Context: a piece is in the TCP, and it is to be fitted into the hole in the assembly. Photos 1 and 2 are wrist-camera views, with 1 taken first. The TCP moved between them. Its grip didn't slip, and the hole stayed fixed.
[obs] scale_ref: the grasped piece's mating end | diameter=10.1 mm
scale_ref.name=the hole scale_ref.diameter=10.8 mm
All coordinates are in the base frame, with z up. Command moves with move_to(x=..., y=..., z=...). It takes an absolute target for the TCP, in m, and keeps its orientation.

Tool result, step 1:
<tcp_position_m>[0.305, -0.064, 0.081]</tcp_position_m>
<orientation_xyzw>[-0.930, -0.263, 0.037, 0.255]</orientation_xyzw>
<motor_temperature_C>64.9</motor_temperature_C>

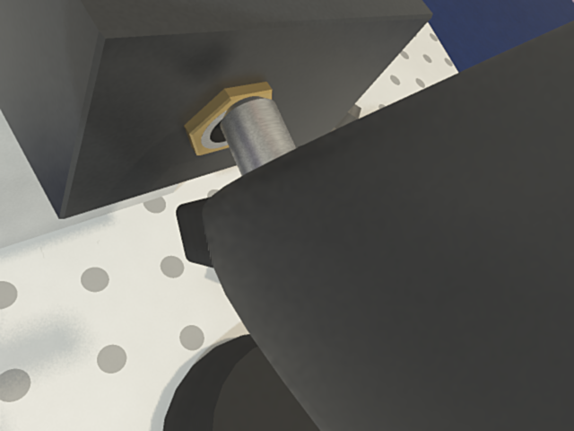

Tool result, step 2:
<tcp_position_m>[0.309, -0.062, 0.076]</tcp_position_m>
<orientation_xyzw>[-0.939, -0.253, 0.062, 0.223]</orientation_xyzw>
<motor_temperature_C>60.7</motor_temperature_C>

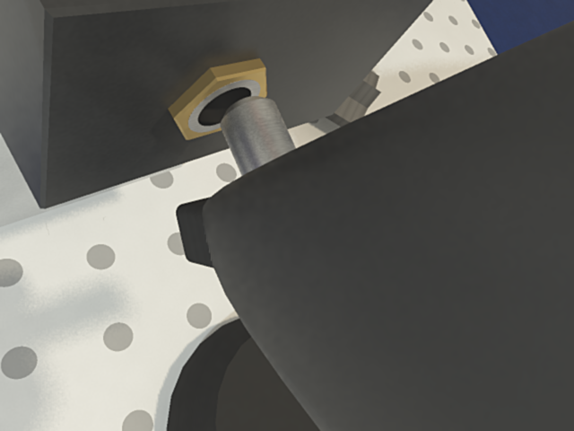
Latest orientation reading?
[-0.939, -0.253, 0.062, 0.223]
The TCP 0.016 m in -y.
move_to(x=0.309, y=-0.078, z=0.076)
